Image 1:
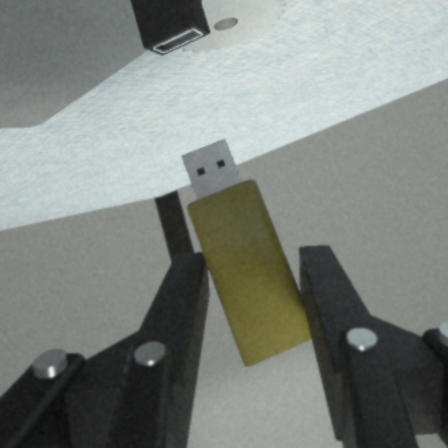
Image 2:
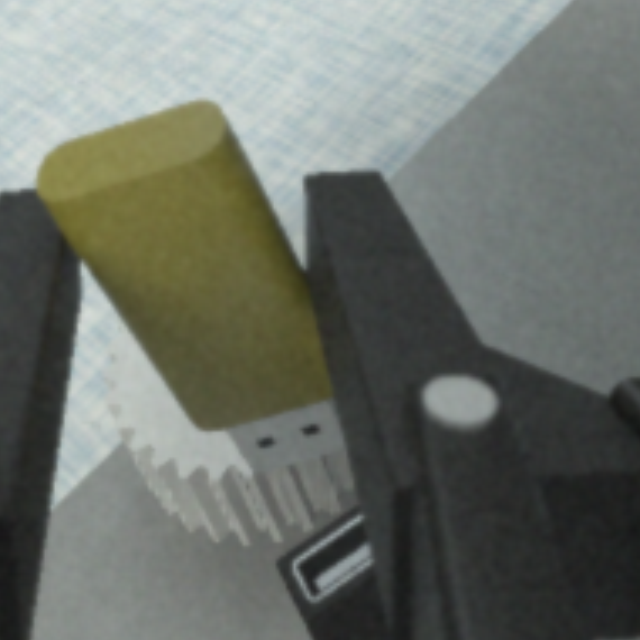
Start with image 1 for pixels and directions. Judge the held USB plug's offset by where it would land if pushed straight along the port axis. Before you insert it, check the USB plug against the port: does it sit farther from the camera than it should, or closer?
Closer

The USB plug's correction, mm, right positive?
1.3 mm

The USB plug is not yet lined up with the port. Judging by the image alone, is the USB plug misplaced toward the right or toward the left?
Toward the left

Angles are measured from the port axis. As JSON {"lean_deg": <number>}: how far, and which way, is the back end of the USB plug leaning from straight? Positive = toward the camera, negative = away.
{"lean_deg": 2}

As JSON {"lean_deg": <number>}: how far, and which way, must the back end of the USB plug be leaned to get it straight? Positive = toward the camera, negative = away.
{"lean_deg": -2}

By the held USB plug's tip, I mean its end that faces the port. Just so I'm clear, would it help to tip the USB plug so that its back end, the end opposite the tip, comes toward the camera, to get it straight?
No

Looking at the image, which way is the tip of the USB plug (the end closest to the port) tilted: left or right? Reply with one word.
left

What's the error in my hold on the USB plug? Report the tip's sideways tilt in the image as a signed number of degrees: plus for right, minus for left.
-4°

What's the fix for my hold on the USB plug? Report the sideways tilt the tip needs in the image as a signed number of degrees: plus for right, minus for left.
4°
